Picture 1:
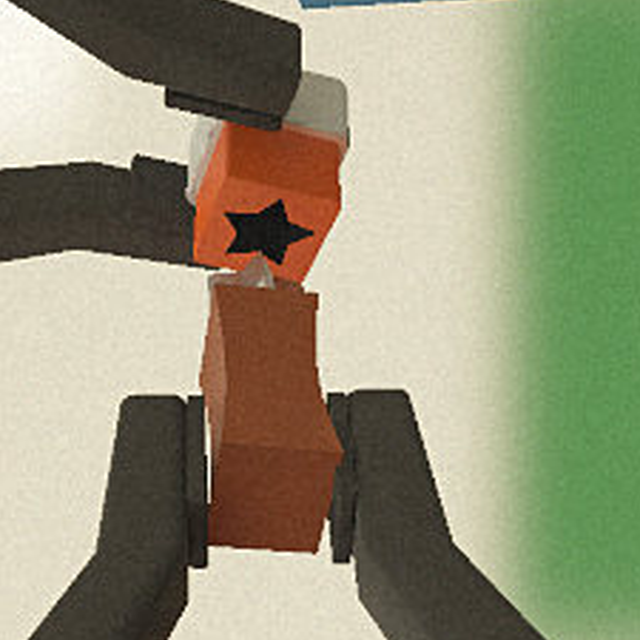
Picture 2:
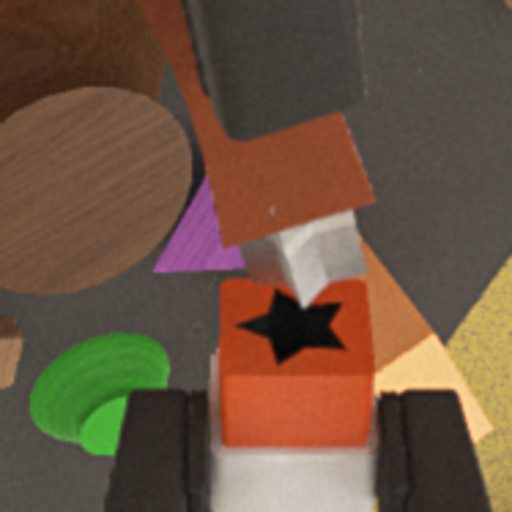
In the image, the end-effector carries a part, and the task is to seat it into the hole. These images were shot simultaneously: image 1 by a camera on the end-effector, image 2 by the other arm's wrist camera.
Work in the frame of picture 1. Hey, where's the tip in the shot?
[253, 290]
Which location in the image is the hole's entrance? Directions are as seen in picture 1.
[265, 233]
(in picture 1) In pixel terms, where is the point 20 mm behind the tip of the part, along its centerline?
[260, 381]
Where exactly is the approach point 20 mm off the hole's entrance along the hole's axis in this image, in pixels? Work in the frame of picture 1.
[264, 344]
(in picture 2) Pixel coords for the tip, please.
[311, 266]
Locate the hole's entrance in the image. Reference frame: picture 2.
[295, 325]
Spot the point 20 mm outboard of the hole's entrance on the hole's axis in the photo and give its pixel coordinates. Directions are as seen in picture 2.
[301, 183]
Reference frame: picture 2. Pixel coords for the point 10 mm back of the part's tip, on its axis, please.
[290, 195]
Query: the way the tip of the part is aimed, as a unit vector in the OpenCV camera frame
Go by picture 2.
[0.26, 0.65, 0.72]
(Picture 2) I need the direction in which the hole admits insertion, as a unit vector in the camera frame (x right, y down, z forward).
[0.00, 0.68, 0.73]
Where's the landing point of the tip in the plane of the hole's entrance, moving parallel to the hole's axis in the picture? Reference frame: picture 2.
[308, 332]
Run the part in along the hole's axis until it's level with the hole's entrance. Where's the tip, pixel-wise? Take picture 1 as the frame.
[254, 238]
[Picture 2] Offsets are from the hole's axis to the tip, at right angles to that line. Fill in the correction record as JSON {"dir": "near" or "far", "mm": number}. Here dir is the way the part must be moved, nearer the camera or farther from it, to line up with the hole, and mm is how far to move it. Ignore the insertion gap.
{"dir": "far", "mm": 1.1}
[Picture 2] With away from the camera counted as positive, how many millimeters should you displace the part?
1.1 mm
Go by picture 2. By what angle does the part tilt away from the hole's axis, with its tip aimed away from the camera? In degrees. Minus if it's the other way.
1.9
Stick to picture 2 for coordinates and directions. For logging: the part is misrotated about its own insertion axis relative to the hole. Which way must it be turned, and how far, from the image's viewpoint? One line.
clockwise 8.4 degrees
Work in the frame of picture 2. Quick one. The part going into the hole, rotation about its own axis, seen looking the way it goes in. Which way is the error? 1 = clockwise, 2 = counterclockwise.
2
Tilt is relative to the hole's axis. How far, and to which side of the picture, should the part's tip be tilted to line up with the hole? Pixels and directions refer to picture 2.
15.1° to the left
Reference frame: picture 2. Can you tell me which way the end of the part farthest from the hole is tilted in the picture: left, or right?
Left
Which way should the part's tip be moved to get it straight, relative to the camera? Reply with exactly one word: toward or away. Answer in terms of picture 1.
toward
